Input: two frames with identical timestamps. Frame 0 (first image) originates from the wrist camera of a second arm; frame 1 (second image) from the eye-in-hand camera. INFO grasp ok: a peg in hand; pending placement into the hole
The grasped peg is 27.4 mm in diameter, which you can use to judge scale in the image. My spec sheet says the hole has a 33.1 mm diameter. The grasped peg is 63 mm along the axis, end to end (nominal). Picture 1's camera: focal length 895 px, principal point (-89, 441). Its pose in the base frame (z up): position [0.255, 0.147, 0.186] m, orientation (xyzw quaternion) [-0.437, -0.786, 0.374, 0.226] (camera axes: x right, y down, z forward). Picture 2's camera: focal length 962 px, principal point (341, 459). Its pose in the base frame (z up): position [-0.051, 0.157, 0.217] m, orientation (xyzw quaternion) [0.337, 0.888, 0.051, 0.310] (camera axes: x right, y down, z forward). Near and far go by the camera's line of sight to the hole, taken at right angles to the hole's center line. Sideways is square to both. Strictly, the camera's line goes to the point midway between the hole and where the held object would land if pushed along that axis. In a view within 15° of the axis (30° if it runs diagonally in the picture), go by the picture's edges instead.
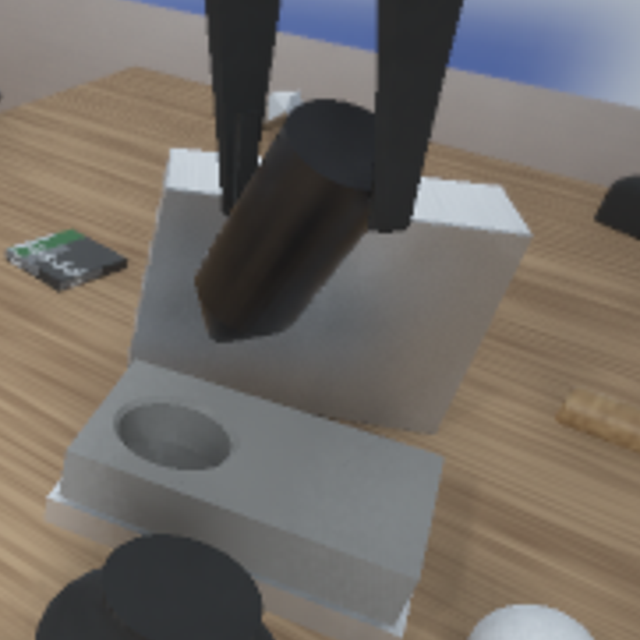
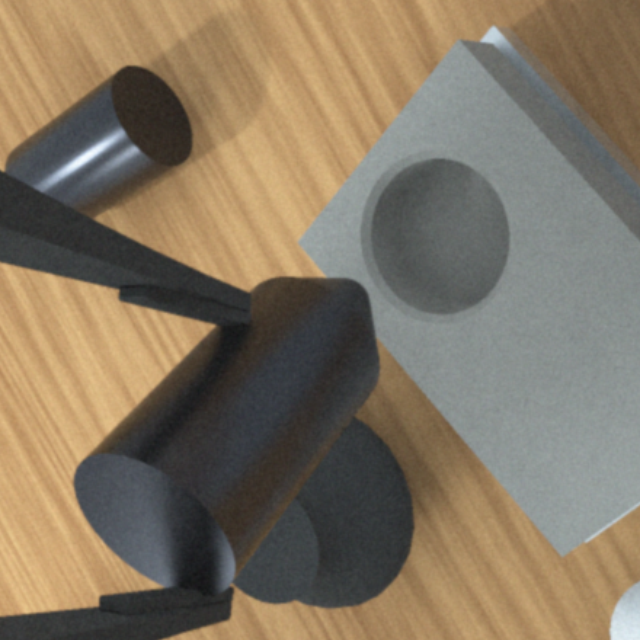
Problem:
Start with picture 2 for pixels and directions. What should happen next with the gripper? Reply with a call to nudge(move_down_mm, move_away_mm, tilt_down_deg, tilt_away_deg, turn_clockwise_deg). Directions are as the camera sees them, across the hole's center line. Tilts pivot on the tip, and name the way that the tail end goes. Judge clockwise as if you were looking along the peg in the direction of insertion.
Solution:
nudge(-6.1, -0.5, -21, -6, 0)
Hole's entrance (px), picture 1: (175, 431)
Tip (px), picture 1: (219, 332)
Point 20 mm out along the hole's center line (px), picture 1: (190, 375)
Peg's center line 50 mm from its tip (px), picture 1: (316, 192)
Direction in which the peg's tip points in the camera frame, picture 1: [-0.13, 0.51, 0.85]
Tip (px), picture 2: (351, 296)
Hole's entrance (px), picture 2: (434, 239)
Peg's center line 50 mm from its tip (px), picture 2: (203, 468)
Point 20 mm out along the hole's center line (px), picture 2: (389, 251)
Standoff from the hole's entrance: 37.6 mm
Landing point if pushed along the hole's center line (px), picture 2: (439, 267)
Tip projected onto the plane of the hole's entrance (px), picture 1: (188, 442)
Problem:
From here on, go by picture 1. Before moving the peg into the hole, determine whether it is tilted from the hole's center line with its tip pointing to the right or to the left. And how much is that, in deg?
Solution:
Left, 13 degrees
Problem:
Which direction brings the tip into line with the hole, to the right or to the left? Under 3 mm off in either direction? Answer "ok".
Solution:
Left
